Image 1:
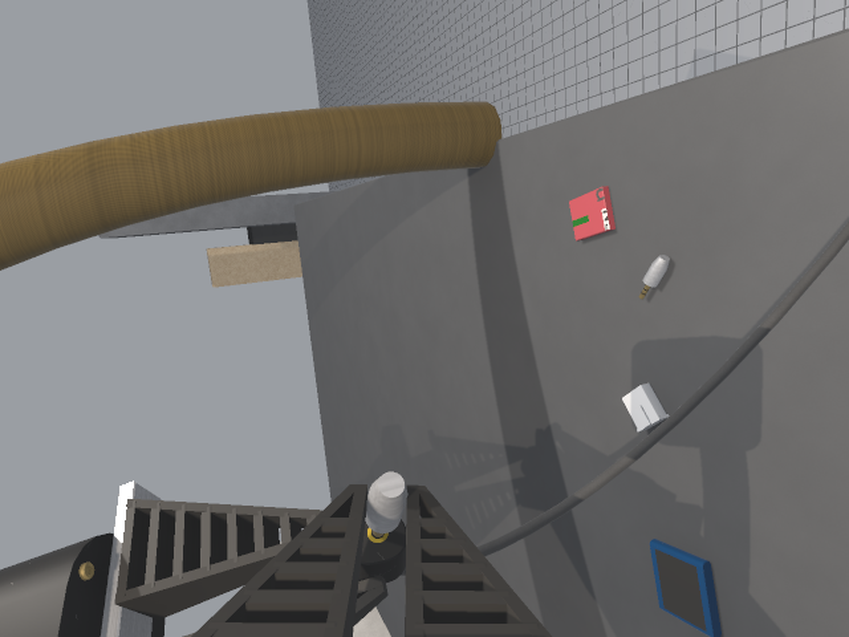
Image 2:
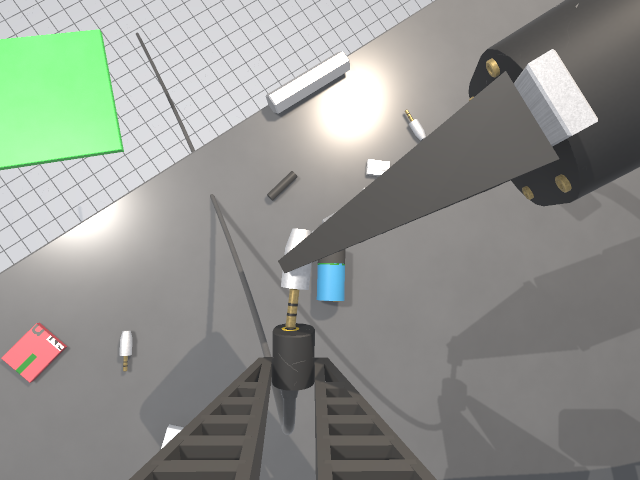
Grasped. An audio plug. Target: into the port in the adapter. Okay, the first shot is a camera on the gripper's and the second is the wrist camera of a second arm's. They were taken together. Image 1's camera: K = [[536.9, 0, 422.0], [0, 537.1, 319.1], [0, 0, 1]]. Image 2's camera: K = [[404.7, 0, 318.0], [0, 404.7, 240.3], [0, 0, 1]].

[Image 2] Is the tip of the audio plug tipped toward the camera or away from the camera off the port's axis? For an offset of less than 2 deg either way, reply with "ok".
toward
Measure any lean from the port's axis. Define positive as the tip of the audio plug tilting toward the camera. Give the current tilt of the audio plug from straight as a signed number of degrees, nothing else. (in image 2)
6
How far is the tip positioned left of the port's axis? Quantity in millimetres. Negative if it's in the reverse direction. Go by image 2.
0.0
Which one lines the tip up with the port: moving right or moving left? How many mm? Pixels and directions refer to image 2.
0.0 mm
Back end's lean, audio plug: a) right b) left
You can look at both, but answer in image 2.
a
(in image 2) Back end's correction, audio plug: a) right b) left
b
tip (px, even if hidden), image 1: x=378, y=531
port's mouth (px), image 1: x=378, y=532
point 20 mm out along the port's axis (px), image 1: x=375, y=501
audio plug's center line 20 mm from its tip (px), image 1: x=385, y=506
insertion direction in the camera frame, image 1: [-0.03, 0.69, 0.72]
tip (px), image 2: x=290, y=327
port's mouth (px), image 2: x=290, y=328
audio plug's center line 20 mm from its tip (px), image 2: x=296, y=271
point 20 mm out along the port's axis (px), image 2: x=291, y=272
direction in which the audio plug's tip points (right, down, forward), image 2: [-0.11, 0.99, -0.06]
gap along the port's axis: 0.3 mm
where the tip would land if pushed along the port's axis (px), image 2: x=290, y=328
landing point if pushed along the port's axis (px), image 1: x=378, y=532
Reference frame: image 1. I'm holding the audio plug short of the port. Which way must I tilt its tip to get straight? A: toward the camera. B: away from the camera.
A
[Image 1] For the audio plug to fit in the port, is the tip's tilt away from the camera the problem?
Yes
